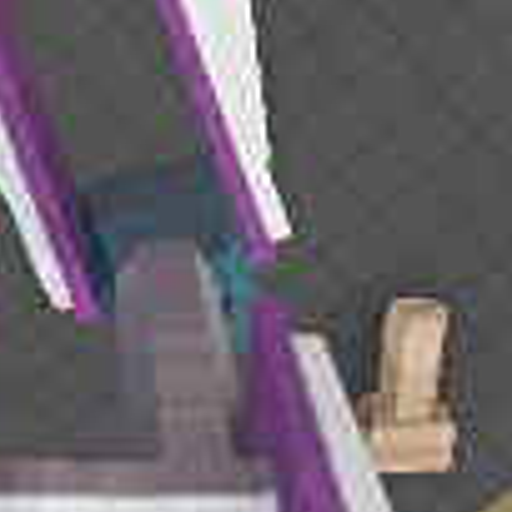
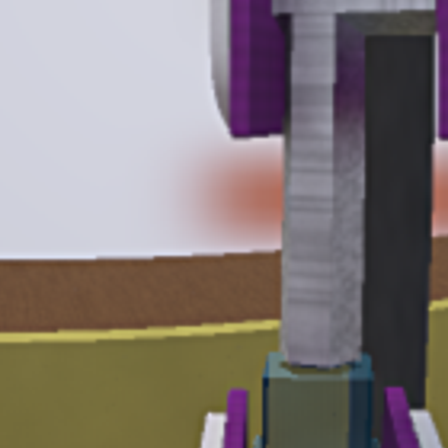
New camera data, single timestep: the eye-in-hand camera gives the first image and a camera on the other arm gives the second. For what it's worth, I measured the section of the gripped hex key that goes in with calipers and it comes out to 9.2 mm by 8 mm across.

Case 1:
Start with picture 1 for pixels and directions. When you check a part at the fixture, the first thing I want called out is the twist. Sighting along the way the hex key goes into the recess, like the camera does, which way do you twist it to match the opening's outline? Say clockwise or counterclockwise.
counterclockwise
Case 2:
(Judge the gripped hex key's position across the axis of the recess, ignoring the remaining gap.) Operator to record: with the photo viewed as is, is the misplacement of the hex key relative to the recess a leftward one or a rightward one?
Leftward
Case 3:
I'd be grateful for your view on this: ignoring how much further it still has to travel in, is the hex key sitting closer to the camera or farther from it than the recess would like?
closer
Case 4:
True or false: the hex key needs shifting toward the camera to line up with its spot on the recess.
False
